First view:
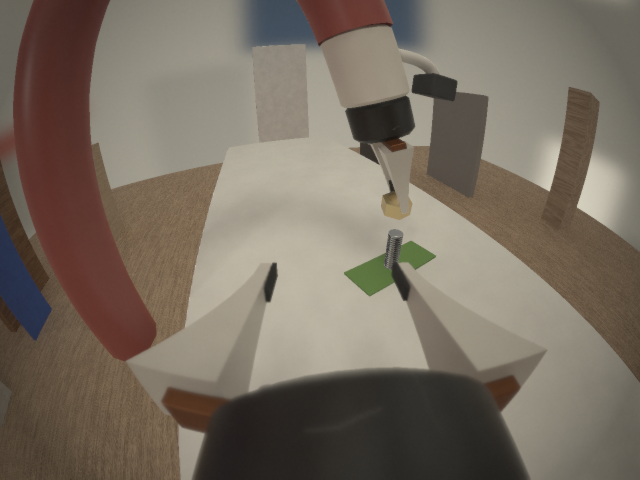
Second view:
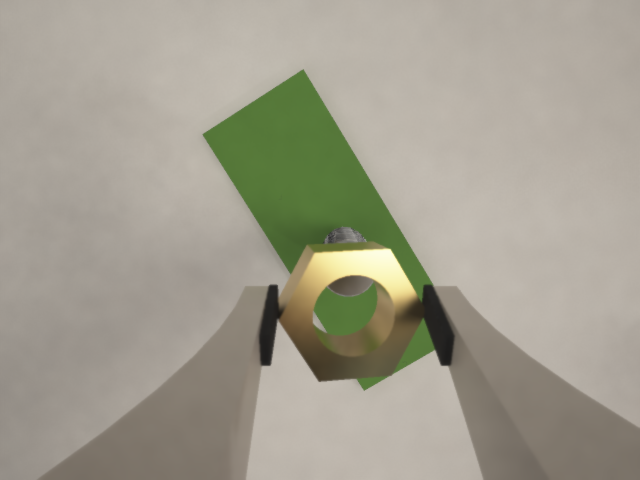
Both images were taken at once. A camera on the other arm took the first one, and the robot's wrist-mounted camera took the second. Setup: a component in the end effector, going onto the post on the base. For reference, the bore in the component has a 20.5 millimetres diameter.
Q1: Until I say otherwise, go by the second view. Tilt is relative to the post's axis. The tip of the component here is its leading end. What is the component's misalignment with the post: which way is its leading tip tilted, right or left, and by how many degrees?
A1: Left, 9 degrees

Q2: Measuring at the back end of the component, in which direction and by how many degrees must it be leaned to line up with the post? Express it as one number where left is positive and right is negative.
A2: +9°

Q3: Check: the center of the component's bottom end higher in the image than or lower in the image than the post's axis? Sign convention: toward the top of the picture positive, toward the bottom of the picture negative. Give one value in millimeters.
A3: -3.7

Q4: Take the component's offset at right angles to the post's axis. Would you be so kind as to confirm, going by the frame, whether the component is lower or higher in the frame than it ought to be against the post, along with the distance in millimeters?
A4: Lower, 3.7 mm
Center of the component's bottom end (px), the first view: (395, 211)
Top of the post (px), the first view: (395, 232)
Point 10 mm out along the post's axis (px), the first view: (396, 225)
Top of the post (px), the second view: (348, 269)
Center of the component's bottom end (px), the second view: (341, 299)
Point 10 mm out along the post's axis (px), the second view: (349, 274)
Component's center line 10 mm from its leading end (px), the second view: (348, 308)
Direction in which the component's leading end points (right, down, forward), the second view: [-0.14, -0.11, 0.98]
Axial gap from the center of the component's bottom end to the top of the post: 28.9 mm
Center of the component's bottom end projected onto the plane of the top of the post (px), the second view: (339, 279)
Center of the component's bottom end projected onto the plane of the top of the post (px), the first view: (392, 231)

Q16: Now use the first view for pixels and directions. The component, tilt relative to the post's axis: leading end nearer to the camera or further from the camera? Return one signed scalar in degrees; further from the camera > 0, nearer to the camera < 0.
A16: 9

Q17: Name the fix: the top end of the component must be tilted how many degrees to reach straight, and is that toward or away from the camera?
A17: 9 degrees away from the camera
